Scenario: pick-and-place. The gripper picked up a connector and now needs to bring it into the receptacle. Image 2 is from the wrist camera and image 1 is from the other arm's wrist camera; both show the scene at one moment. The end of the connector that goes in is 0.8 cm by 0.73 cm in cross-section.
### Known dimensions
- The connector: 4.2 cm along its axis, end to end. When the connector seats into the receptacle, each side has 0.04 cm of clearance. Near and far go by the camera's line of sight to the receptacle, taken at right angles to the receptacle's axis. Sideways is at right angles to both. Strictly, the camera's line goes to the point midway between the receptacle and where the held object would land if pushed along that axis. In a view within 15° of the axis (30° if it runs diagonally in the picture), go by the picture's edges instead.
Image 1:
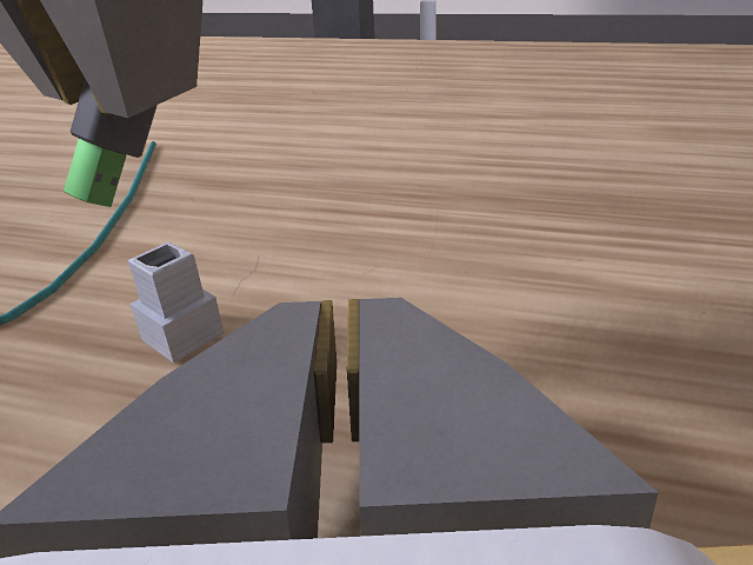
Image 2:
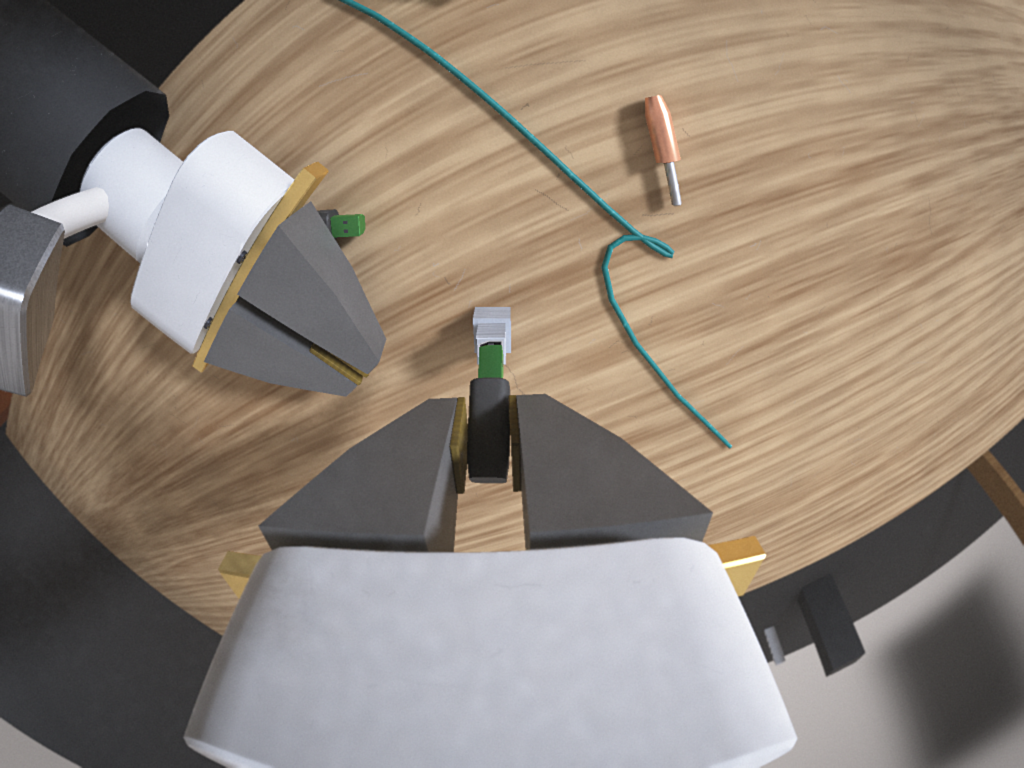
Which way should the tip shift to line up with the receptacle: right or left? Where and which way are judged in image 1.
Right

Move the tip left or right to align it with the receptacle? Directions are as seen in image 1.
Right

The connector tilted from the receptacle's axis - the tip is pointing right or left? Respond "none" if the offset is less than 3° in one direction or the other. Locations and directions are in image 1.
Left

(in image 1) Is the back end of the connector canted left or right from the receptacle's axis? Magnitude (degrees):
Right, 31°

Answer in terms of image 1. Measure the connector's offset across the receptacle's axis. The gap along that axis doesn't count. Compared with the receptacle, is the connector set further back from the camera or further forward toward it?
Further forward

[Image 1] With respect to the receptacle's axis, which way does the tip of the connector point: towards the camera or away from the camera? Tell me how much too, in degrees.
Towards, 14°

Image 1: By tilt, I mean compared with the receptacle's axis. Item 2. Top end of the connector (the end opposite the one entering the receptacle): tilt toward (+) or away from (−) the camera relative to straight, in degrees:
-14°
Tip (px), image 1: (89, 200)
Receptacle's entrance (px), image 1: (160, 256)
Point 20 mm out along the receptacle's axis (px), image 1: (138, 180)
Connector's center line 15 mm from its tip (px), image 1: (109, 132)
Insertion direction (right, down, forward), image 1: [0.04, 0.83, 0.55]
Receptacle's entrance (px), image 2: (490, 351)
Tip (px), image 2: (491, 350)
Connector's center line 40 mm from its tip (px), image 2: (488, 475)
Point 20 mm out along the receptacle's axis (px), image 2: (488, 381)
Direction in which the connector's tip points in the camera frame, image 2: [0.01, -0.92, 0.38]
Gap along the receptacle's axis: 19.0 mm
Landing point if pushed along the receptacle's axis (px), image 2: (493, 324)
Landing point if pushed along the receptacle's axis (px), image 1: (115, 275)
